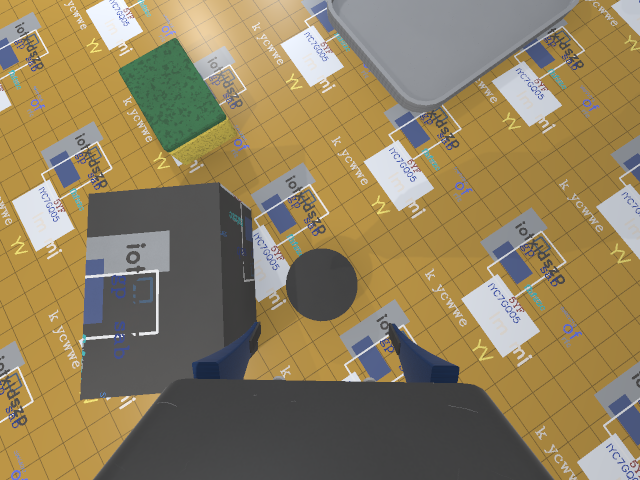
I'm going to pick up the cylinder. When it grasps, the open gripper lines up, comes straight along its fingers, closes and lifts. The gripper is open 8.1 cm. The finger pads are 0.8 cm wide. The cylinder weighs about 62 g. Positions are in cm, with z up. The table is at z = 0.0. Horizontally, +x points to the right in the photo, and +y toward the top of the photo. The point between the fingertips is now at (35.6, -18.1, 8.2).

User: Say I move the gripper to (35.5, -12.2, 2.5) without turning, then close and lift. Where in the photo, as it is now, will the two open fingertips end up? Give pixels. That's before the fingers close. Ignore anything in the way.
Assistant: (278, 245) and (367, 245)

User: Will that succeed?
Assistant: No

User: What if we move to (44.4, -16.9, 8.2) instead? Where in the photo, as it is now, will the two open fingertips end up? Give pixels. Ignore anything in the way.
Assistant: (397, 308) and (526, 309)

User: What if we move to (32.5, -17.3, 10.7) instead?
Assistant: (191, 322) and (340, 324)
